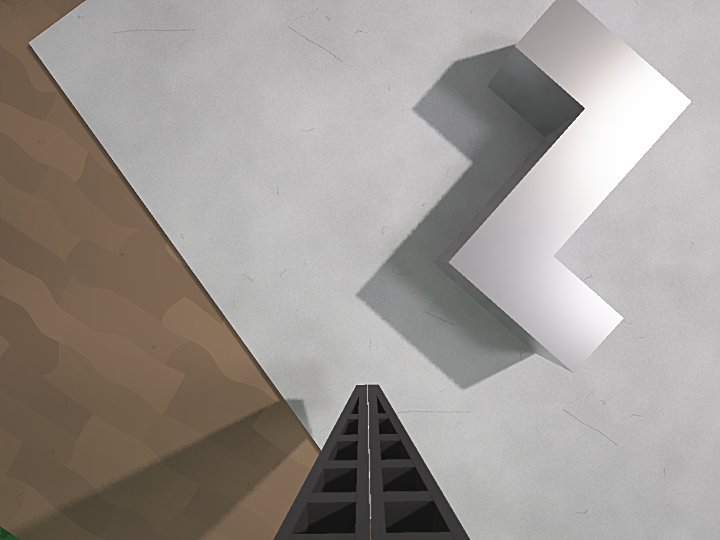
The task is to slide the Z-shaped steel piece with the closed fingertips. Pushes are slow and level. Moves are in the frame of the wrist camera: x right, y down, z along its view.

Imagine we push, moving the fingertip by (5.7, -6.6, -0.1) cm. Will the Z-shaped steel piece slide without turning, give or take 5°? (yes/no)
yes

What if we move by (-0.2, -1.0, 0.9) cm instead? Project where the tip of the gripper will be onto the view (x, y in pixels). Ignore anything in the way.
(361, 374)
